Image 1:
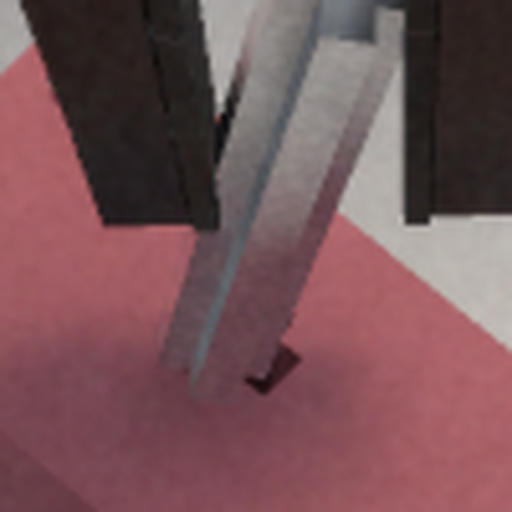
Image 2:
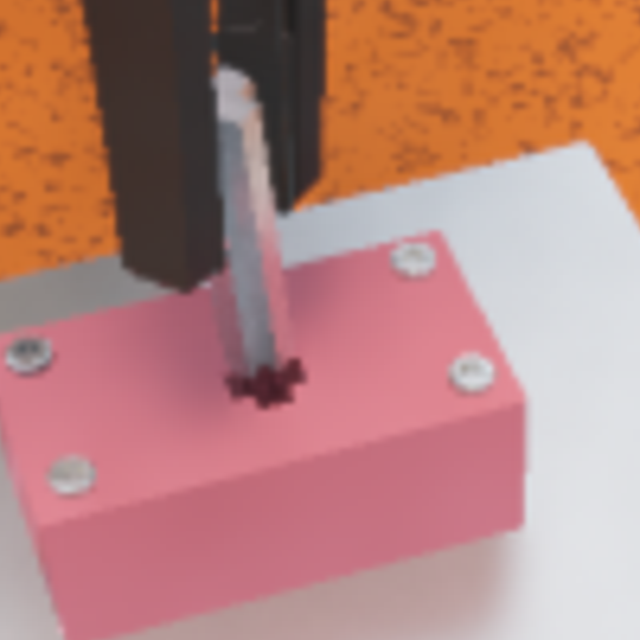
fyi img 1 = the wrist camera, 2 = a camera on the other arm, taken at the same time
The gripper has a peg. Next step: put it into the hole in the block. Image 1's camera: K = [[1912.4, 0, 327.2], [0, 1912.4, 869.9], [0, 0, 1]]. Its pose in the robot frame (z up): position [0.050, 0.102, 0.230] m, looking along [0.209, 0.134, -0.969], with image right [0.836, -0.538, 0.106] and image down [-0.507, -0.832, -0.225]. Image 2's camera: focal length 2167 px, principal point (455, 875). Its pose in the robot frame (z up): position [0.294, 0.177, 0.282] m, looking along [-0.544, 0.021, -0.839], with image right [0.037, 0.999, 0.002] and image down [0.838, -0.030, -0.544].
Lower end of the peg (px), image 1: (211, 353)
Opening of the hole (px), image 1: (236, 339)
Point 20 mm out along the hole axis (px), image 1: (253, 196)
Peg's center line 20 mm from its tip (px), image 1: (266, 199)
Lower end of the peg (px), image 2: (257, 348)
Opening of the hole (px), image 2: (265, 378)
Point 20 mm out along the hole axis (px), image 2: (253, 250)
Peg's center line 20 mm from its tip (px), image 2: (238, 237)
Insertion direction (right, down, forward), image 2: [0.00, 0.54, 0.84]
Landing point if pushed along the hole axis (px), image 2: (258, 361)
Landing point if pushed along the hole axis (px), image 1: (209, 366)

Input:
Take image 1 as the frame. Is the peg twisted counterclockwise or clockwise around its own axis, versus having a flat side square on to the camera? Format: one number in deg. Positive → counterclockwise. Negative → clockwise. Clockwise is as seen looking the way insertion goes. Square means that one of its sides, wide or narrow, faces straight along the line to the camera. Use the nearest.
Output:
+17.9

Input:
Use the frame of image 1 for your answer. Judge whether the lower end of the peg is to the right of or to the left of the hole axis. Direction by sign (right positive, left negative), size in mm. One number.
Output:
-2

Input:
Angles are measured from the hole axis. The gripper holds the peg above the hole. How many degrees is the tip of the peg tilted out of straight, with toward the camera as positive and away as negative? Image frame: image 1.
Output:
+3.8°

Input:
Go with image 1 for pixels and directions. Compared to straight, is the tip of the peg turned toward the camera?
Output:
Yes

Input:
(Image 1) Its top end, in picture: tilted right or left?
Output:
right

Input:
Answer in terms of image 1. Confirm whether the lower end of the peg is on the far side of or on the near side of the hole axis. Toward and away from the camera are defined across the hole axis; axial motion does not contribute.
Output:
Near side

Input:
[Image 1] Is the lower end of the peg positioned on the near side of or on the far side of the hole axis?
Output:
Near side
